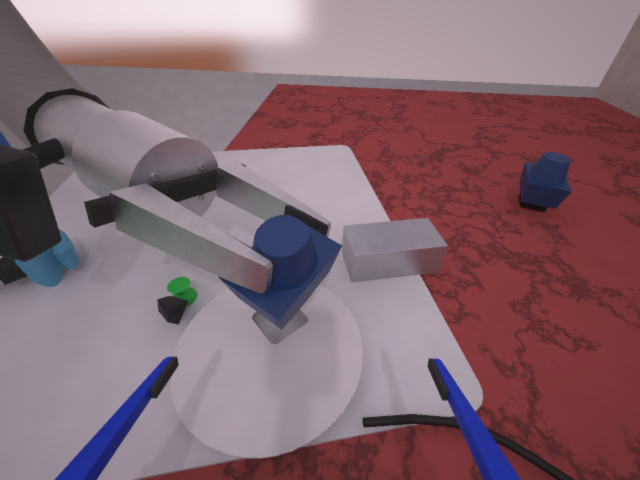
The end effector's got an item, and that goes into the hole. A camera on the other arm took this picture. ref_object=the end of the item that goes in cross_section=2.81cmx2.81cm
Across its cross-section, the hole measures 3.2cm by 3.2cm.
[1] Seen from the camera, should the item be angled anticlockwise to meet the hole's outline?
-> No

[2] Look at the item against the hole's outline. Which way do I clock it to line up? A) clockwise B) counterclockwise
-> A

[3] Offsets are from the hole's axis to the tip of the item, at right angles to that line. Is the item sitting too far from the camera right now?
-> No

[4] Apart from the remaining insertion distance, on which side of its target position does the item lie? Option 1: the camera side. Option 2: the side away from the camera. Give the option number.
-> 1

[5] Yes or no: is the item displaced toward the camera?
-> Yes

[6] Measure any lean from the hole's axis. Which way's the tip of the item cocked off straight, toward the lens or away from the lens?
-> Away

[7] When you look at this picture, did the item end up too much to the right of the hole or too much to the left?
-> right

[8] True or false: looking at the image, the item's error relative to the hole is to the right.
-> True

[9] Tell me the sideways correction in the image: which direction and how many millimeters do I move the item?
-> Left, 6.1 mm
